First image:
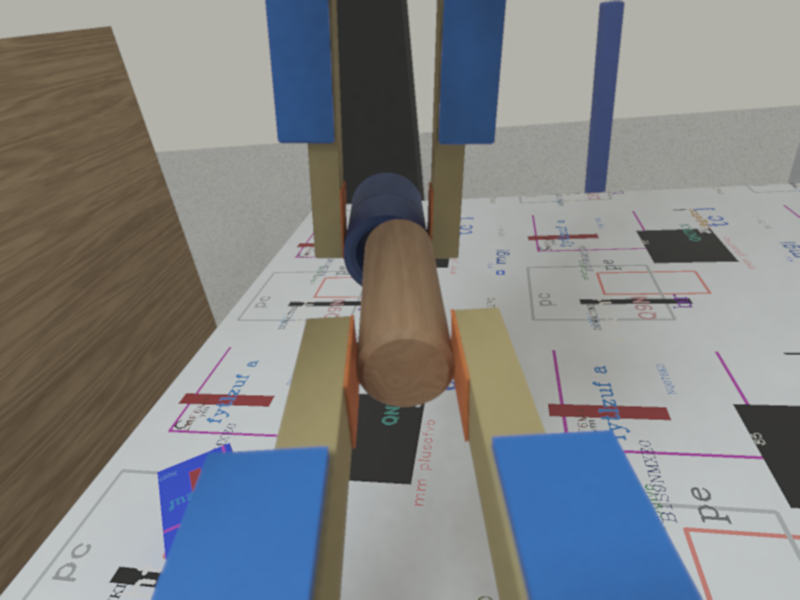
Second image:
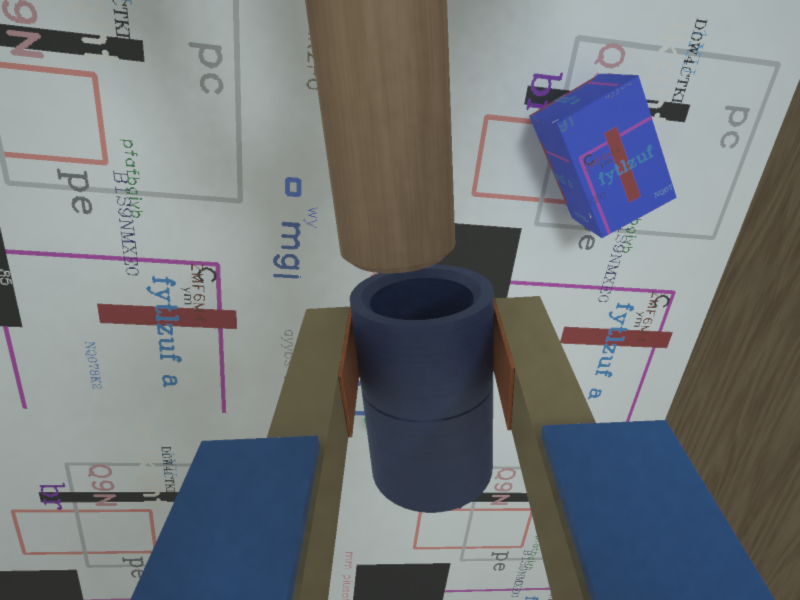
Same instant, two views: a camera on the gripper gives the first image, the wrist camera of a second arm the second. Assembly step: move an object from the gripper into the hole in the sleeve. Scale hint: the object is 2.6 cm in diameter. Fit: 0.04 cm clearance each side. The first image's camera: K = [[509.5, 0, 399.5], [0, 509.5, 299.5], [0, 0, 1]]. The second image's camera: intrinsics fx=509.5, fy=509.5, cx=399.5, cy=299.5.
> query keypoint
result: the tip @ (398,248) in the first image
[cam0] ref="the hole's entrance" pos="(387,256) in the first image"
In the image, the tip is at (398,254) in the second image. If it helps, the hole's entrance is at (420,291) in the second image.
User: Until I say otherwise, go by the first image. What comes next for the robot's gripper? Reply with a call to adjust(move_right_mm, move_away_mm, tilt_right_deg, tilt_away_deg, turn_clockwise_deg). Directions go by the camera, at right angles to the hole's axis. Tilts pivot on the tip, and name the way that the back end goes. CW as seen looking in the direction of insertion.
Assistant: adjust(-4.8, 10.0, 0, 0, 0)

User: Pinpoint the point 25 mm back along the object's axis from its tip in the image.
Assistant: (400,278)

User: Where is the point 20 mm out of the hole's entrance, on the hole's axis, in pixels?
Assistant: (387,278)

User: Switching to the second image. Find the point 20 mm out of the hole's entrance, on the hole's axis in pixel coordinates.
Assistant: (416,216)

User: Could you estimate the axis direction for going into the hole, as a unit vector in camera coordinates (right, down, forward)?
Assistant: [0.07, 0.90, 0.43]

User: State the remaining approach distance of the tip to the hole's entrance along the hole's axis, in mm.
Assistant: 14 mm

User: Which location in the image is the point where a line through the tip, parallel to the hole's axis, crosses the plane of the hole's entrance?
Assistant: (402,310)

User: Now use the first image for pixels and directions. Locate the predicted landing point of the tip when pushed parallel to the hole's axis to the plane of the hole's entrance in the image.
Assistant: (398,234)
